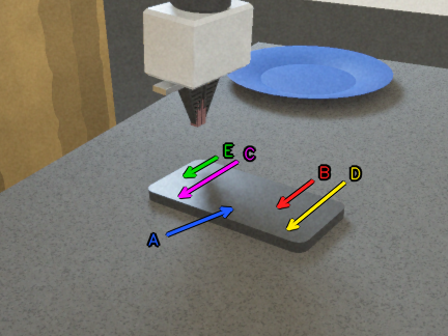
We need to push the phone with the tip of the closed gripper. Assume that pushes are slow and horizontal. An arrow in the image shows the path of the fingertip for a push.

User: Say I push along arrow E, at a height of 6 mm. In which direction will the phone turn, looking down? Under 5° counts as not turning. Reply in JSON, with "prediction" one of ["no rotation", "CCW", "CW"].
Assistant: {"prediction": "CCW"}

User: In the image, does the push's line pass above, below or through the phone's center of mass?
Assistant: Above it

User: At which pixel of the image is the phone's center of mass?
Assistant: [244, 201]

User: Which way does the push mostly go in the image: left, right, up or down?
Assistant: left

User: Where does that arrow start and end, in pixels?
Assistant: From [216, 157] to [185, 175]
